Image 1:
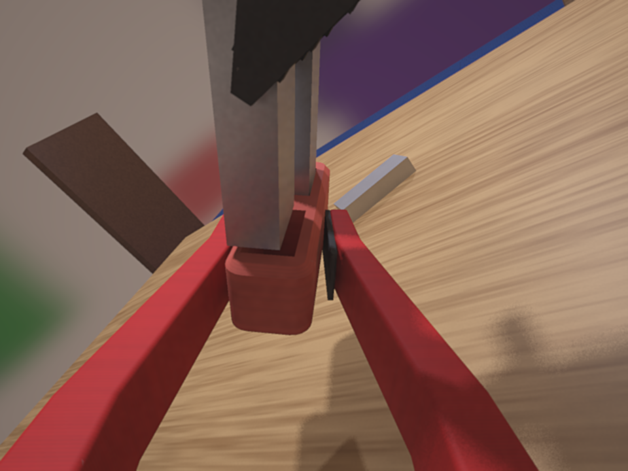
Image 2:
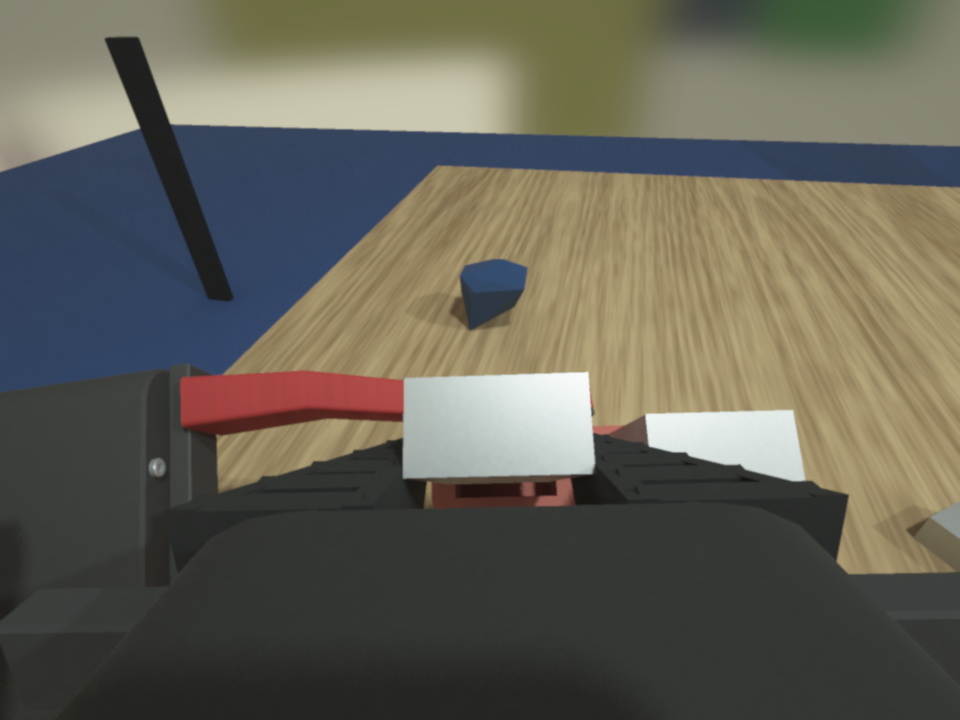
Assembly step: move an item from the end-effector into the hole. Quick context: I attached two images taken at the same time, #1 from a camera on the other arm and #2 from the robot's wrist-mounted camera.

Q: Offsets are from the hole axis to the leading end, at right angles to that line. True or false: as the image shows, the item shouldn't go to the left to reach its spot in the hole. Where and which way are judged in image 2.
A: True

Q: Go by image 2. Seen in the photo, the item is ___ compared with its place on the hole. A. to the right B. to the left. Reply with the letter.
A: B

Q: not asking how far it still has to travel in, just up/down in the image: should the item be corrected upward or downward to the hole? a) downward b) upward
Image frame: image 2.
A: a

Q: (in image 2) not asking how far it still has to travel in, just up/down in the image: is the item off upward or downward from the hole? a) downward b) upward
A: b
